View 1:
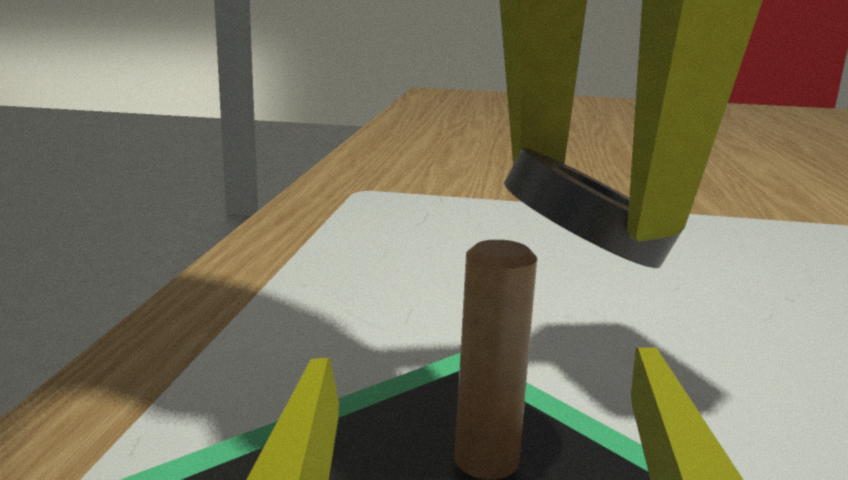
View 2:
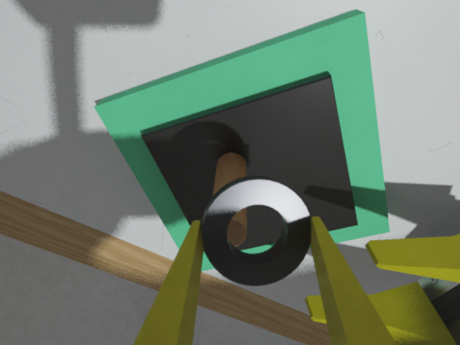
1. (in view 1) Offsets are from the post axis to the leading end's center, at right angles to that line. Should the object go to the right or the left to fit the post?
It should go to the left.

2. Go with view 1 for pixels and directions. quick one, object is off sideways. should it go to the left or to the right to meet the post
to the left

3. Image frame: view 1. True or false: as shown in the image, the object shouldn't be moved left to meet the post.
False

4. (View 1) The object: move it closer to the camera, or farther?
Farther

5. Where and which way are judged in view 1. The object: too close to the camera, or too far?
Too close

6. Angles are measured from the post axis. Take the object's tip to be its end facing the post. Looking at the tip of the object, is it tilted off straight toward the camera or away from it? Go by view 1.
Toward

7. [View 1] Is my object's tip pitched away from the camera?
No.

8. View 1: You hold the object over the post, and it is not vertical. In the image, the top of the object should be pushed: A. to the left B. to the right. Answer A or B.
A

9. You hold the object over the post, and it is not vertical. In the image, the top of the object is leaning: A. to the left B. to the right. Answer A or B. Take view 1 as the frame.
B

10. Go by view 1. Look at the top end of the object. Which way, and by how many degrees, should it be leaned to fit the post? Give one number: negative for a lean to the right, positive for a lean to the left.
+23°
